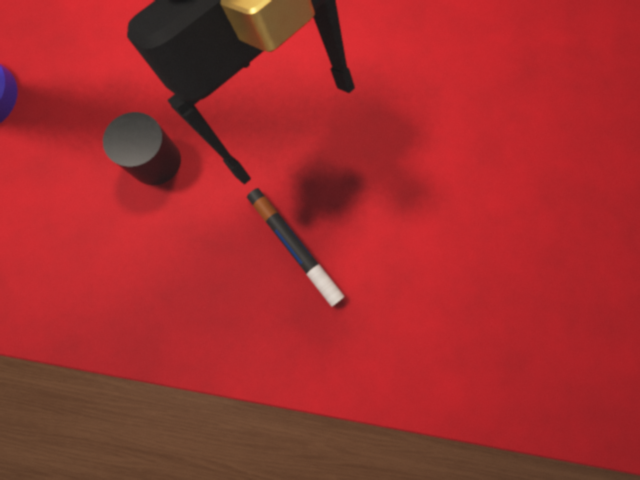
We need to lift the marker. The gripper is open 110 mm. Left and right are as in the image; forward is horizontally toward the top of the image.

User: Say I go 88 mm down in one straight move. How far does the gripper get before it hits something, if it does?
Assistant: About 69 mm
